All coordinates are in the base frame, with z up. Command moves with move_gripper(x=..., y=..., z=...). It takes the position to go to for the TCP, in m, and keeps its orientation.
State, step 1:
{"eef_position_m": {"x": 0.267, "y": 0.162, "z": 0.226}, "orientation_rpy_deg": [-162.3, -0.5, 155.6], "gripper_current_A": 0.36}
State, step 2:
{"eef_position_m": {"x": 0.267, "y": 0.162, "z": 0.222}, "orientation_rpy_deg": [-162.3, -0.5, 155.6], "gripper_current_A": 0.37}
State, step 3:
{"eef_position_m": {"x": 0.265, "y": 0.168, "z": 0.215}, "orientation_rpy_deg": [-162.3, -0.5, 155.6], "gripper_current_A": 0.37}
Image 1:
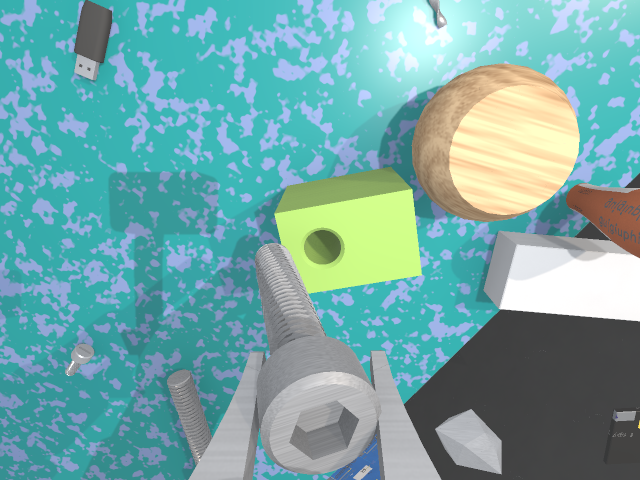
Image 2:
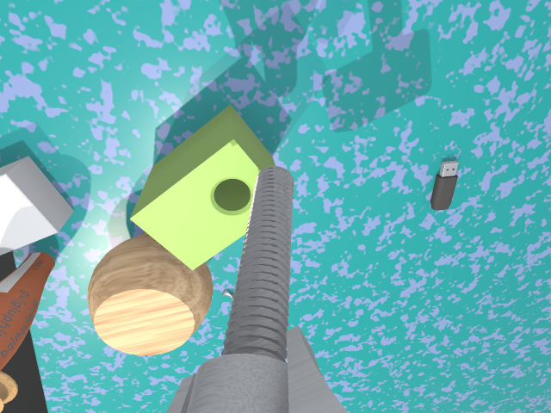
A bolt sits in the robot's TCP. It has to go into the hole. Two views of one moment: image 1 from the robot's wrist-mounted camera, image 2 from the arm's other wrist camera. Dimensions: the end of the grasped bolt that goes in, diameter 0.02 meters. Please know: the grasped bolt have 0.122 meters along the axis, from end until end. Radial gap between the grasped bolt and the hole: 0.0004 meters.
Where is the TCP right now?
{"x": 0.265, "y": 0.168, "z": 0.215}

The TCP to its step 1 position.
move_gripper(x=0.267, y=0.162, z=0.226)
